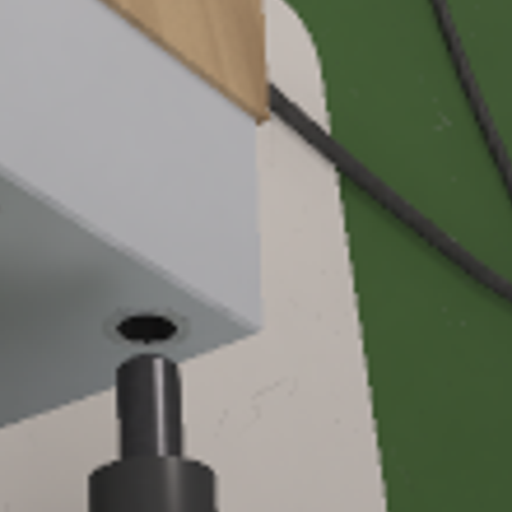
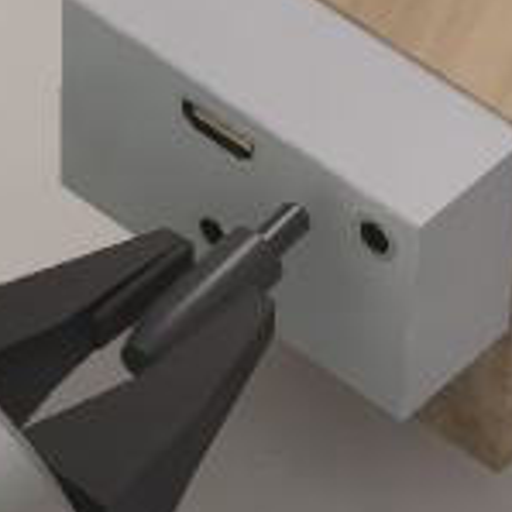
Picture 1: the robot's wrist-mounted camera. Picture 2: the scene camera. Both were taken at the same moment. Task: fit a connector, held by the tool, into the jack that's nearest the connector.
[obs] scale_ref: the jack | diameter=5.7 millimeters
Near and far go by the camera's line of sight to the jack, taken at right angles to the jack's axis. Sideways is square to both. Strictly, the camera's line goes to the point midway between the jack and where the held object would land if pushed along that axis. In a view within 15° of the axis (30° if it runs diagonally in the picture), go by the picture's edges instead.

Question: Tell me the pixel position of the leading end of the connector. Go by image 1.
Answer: x=147, y=362
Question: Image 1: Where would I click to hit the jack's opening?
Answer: x=146, y=328
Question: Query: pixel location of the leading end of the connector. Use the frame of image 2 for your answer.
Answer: x=299, y=214
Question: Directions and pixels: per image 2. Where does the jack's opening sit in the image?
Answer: x=374, y=237
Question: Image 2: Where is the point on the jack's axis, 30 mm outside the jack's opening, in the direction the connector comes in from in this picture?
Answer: x=242, y=346
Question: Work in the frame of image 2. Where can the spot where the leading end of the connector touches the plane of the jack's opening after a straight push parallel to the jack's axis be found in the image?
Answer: x=339, y=181
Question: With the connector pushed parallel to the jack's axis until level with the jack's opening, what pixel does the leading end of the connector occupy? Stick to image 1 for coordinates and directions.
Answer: x=149, y=274
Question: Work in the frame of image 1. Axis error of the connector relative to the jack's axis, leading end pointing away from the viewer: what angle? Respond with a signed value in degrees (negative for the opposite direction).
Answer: -3
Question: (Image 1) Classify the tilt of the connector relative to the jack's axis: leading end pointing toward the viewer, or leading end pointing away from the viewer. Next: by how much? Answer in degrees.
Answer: 3° toward
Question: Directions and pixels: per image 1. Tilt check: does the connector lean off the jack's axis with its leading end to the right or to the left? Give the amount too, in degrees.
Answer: 3° left
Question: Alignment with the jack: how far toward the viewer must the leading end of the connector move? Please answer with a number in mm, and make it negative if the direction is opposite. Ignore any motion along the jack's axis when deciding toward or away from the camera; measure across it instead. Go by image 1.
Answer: -10
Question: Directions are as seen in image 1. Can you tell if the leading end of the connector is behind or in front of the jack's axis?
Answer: In front
